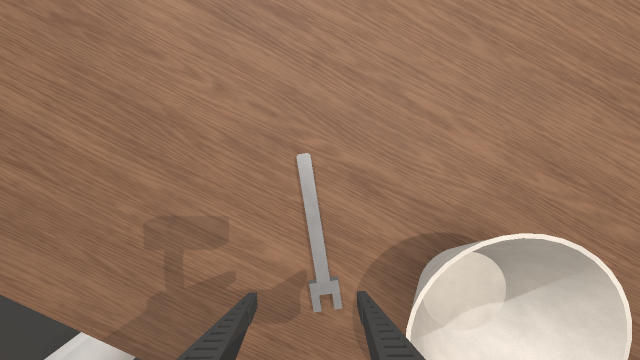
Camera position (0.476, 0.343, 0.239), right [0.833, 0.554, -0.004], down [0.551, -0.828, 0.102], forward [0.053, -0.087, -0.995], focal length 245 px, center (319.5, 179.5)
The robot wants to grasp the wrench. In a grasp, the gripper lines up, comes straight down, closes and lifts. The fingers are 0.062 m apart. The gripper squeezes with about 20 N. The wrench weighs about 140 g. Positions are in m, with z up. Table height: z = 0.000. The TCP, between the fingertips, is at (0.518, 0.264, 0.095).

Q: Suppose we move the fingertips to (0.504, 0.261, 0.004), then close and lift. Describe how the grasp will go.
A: It's held firmly, and lifts cleanly.
